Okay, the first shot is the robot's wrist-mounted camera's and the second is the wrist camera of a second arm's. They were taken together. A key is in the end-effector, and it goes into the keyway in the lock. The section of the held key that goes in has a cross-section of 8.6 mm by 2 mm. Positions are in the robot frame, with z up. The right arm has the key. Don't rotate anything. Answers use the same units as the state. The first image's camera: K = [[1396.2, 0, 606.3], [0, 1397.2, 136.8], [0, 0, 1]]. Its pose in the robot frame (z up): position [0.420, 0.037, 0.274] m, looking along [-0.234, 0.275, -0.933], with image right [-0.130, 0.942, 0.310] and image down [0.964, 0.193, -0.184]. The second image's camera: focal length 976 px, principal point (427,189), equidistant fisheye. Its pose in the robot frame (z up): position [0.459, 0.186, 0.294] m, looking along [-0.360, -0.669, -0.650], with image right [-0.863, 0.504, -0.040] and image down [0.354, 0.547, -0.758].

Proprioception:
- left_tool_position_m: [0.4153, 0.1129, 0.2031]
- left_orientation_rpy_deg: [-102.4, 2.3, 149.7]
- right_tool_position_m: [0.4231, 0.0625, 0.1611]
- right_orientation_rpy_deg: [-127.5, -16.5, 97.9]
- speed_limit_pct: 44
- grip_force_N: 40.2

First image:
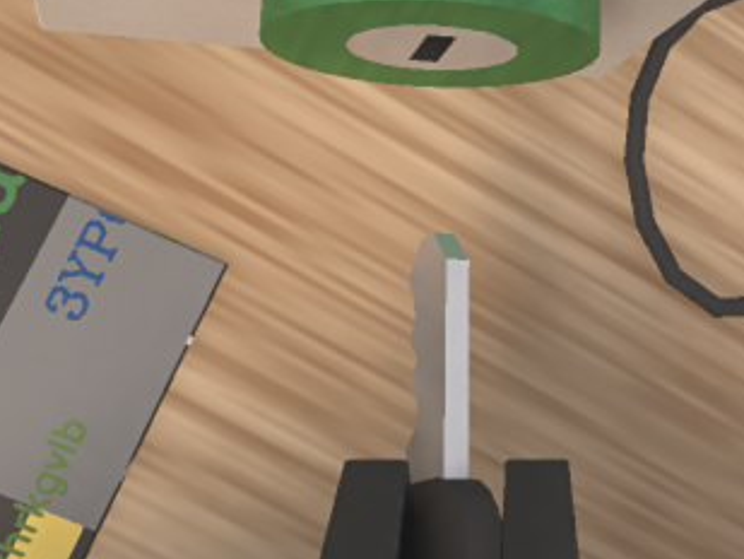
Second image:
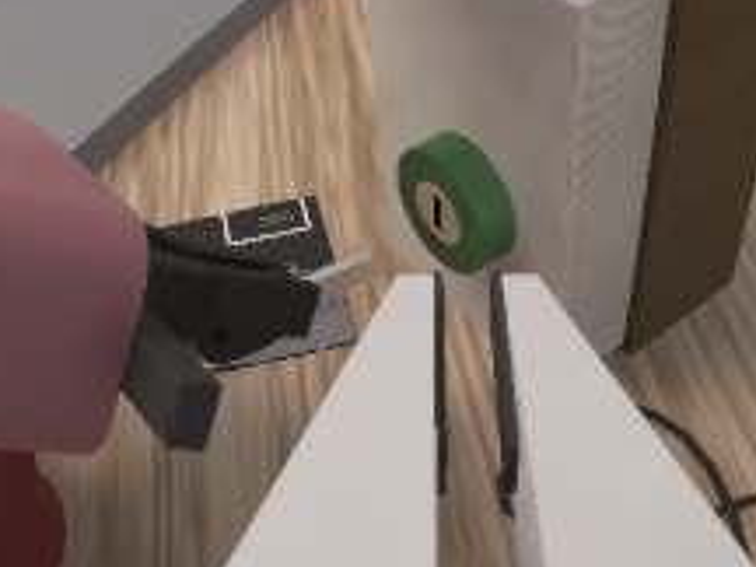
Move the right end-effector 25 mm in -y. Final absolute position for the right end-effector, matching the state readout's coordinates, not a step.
[0.4231, 0.0375, 0.1611]
